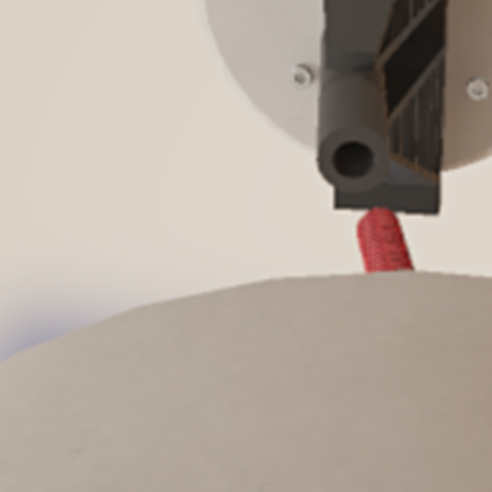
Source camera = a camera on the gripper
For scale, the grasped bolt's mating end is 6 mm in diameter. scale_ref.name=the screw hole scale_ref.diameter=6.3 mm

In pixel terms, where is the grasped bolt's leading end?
(378, 227)
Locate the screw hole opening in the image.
(353, 160)
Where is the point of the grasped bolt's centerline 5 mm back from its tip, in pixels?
(384, 248)
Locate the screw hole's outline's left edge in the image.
(331, 160)
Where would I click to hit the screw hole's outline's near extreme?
(352, 140)
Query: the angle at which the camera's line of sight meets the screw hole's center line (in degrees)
28°
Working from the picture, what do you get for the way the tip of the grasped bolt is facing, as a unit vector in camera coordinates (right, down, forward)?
[-0.20, -0.55, 0.81]
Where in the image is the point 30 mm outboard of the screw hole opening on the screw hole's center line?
(355, 272)
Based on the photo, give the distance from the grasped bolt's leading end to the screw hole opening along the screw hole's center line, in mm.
24.9 mm
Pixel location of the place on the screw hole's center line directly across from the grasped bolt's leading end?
(355, 250)
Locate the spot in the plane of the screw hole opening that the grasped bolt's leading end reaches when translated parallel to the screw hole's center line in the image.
(373, 139)
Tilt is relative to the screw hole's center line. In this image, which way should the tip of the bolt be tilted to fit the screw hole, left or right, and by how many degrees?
Right, 7 degrees
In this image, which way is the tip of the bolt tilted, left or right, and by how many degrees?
Left, 7 degrees
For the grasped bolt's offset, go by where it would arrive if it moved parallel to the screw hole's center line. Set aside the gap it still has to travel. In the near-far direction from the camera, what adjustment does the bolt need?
Move it farther from the camera.
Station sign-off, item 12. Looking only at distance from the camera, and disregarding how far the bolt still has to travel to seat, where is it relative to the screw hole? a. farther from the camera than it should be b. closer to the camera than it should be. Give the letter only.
b
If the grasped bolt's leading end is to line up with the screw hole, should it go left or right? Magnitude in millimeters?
left, 3.0 mm
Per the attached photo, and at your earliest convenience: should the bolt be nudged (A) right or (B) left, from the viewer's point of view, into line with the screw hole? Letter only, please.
B
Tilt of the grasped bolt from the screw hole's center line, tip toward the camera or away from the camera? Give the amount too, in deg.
toward, 1°
